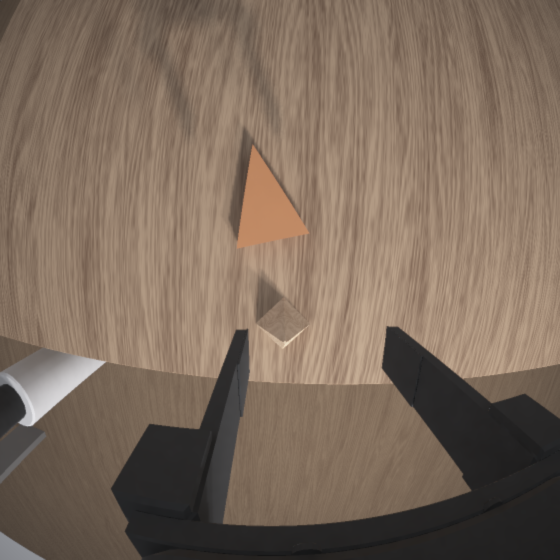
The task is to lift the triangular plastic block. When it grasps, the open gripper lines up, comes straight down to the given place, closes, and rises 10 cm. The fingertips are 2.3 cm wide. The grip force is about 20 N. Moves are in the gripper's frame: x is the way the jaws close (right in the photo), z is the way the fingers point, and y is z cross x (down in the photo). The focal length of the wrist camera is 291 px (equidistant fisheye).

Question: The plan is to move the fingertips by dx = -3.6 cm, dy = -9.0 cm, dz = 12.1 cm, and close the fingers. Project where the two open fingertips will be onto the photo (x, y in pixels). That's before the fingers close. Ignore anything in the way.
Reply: [218, 194] and [296, 193]

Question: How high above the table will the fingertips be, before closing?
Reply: 1.4 cm

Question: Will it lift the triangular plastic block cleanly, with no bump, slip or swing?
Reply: Yes.

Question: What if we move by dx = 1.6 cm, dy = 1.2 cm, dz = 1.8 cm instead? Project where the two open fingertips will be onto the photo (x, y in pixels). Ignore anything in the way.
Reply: [280, 358] and [395, 353]

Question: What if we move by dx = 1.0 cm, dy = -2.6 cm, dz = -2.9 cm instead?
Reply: [268, 316] and [436, 312]

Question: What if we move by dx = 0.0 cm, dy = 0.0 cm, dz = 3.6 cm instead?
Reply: [253, 327] and [363, 326]

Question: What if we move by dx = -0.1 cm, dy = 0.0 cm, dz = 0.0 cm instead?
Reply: [247, 351] and [382, 347]

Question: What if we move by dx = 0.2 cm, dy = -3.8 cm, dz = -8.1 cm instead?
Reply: [217, 332] and [519, 319]

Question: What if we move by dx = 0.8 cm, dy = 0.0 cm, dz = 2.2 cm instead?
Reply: [266, 335] and [382, 332]

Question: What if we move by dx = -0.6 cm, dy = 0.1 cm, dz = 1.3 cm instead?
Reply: [240, 343] and [366, 340]

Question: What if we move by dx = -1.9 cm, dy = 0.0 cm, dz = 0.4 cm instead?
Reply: [212, 346] and [346, 346]
